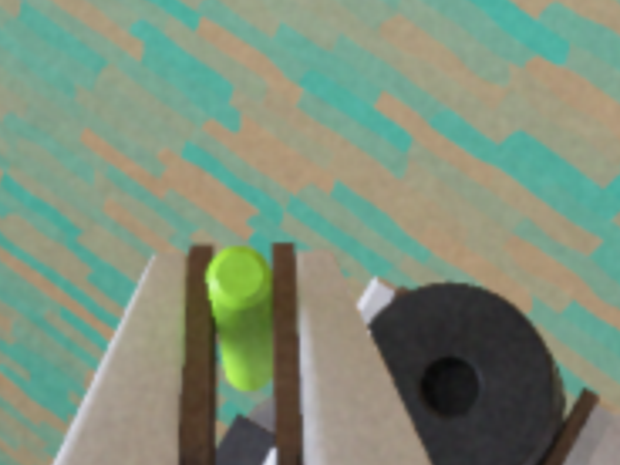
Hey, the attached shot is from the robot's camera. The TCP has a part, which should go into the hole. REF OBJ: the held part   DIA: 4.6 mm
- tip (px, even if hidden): [249, 367]
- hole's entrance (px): [449, 385]
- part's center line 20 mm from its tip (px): [245, 330]
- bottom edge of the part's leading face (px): [249, 385]
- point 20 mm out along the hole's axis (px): [425, 369]
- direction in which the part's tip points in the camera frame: [0.02, 0.34, 0.94]
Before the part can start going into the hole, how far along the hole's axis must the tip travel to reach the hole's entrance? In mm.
Unclear from nearly end-on: about 0 to 18 mm. A look from the side would settle it.
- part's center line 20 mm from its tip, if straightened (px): [201, 349]
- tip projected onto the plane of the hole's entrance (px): [260, 371]
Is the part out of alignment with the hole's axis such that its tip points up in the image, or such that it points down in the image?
down
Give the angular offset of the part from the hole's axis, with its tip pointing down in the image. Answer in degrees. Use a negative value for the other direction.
4
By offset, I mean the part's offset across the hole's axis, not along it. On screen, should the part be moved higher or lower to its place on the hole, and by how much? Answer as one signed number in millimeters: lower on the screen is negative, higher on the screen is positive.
-2 mm
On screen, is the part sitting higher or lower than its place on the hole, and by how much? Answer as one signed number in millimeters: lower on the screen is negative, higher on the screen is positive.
+2 mm
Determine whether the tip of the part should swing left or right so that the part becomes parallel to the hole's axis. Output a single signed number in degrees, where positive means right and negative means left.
11
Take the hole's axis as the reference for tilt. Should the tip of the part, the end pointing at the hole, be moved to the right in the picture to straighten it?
Yes
